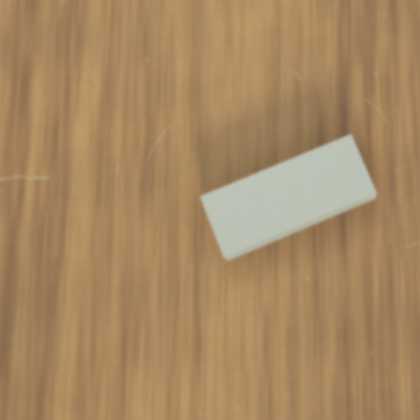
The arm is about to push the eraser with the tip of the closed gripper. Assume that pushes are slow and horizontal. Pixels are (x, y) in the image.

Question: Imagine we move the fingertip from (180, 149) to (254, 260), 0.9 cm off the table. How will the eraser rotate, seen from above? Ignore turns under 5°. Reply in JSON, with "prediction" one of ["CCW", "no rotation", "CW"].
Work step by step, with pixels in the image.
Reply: In the image, it goes mostly down.
The center of mass is at (289, 197).
The push's line passes left of the center of mass.
Pushing down, left of the center of mass, turns it counterclockwise.
Answer: {"prediction": "CCW"}
